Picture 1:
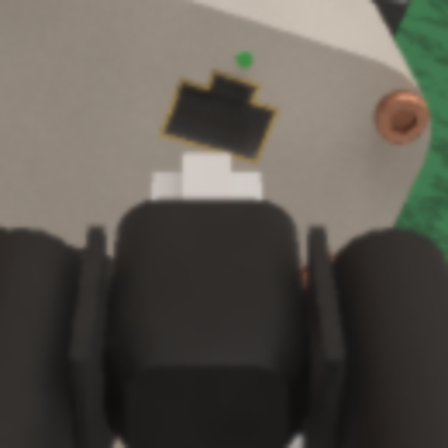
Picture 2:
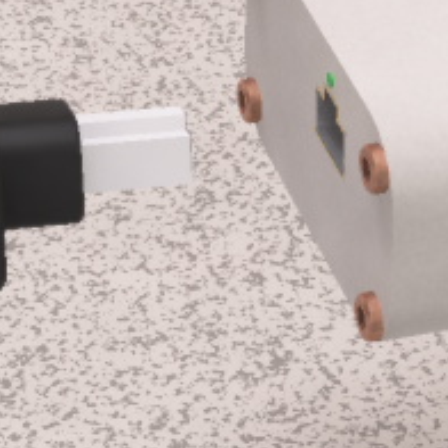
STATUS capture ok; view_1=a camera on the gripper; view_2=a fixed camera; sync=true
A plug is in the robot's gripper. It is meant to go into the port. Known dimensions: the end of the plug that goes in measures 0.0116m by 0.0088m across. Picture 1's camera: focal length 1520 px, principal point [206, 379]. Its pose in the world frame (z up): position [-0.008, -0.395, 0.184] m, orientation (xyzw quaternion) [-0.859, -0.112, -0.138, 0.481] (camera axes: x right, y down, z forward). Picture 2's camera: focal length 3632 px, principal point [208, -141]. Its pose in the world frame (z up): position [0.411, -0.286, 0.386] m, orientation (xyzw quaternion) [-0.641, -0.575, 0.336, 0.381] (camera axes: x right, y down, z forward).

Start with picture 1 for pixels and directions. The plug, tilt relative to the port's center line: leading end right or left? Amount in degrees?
right, 5 deg
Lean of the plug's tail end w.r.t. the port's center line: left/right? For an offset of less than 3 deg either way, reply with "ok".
left
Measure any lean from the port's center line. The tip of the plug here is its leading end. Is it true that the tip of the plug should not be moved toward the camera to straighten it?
No
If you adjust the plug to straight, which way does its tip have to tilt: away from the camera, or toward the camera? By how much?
Toward the camera, 3 degrees
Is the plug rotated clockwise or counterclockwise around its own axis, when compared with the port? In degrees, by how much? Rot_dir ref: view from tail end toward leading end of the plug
counterclockwise, 20 deg
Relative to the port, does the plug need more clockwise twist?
Yes.
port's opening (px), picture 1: [219, 122]
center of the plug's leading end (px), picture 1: [206, 199]
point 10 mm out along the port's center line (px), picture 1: [228, 158]
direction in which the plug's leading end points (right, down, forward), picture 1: [0.00, -0.53, 0.85]
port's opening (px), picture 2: [330, 132]
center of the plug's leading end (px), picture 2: [185, 150]
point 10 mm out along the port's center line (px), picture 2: [258, 143]
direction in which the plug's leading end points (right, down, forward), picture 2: [0.98, -0.08, 0.16]
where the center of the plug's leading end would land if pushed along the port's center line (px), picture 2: [322, 128]
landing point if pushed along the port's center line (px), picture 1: [190, 124]
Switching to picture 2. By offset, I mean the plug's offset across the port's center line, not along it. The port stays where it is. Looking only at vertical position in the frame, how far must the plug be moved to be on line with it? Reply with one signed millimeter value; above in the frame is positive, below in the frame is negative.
-0.6 mm
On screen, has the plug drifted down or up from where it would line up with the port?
Up
